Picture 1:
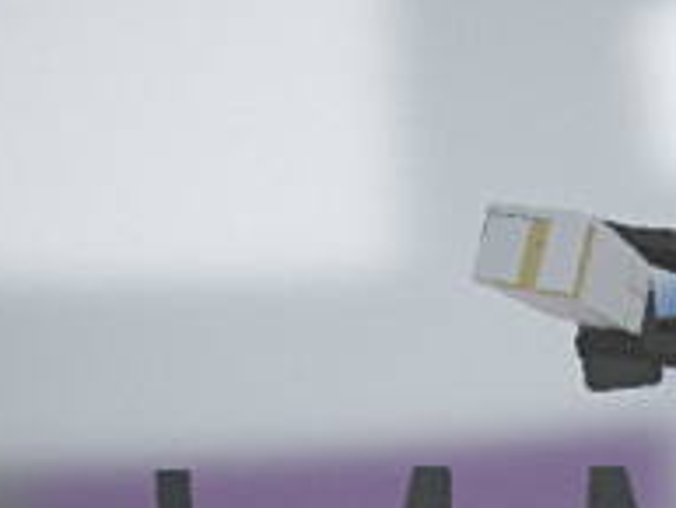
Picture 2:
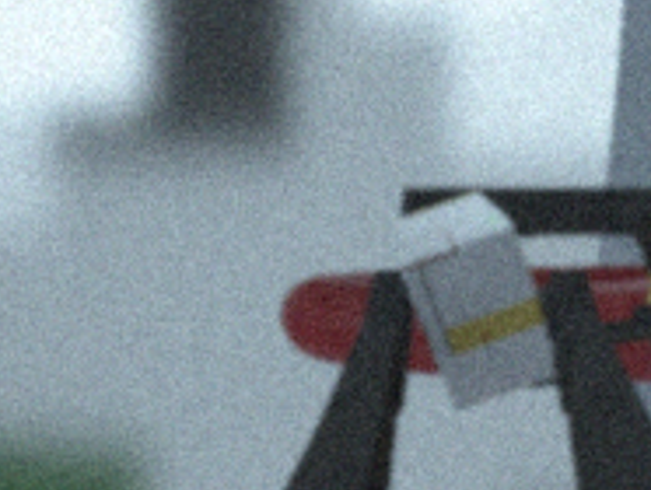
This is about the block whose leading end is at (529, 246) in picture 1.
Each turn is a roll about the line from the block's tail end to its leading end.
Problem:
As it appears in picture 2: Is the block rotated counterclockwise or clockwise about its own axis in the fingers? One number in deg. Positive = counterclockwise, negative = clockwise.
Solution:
19

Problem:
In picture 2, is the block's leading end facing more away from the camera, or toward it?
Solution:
away
